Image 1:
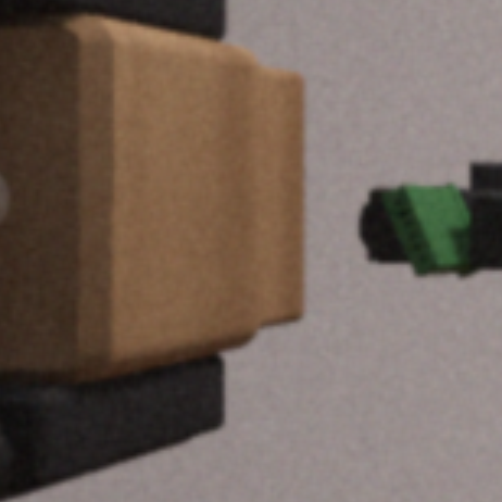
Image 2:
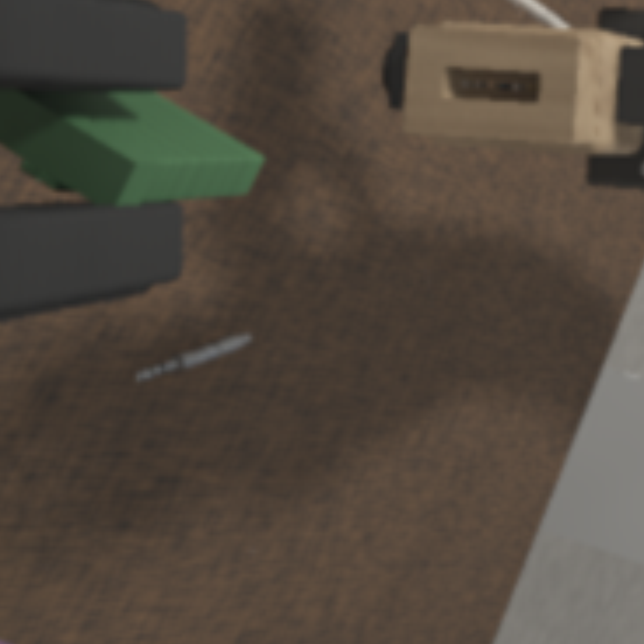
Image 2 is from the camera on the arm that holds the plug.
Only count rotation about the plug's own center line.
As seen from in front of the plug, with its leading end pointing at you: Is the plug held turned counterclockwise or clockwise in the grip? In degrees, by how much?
counterclockwise, 28 deg

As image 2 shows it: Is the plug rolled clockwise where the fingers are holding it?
yes

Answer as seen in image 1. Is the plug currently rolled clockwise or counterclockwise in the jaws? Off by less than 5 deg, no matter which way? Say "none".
counterclockwise

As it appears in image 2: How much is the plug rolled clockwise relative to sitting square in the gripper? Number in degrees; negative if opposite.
28
